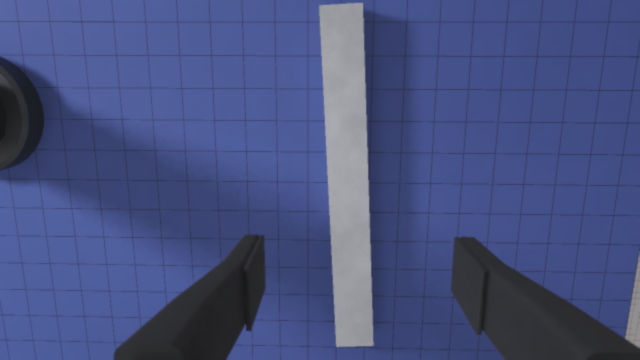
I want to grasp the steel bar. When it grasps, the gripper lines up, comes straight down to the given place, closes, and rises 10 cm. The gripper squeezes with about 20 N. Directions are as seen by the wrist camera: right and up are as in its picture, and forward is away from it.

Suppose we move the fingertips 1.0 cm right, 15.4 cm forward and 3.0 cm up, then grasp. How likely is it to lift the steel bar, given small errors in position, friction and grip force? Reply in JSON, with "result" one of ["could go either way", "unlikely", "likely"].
{"result": "could go either way"}
